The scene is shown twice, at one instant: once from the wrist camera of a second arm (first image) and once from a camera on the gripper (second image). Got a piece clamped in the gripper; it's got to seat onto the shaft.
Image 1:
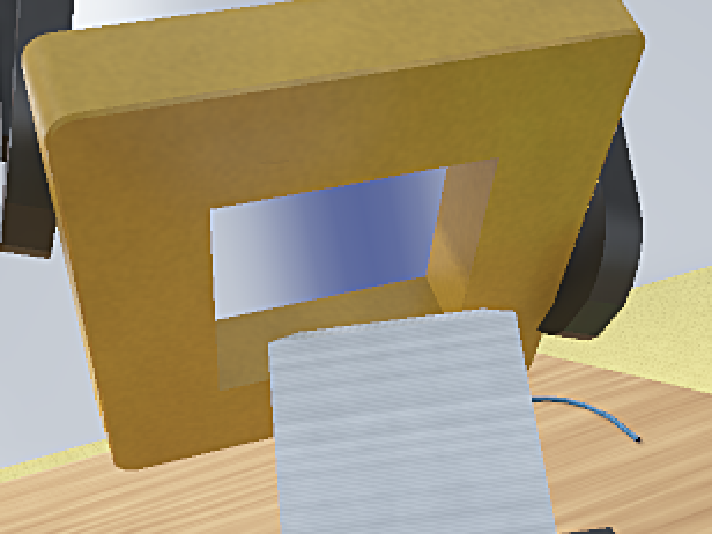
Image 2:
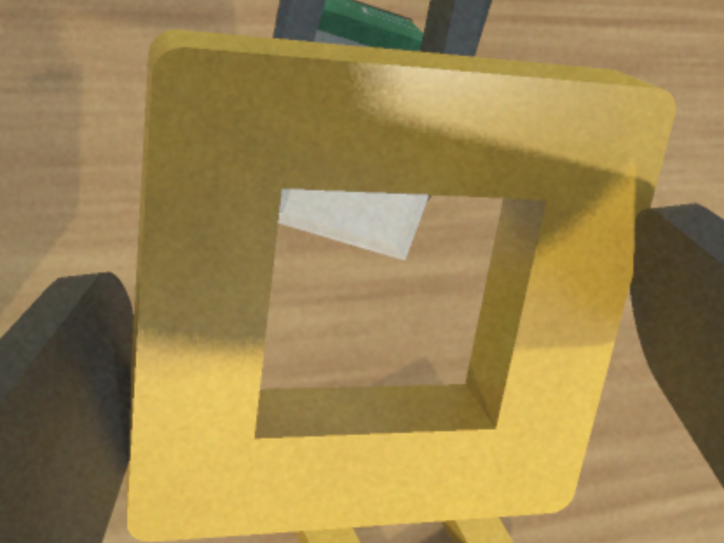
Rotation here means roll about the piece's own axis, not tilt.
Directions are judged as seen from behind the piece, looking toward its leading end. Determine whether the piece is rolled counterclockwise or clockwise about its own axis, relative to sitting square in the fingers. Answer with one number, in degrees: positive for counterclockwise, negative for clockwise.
-15

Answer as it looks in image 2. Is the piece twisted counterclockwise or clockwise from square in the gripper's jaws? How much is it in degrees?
clockwise, 15 degrees

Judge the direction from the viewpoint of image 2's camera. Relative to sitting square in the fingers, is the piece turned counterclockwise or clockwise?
clockwise
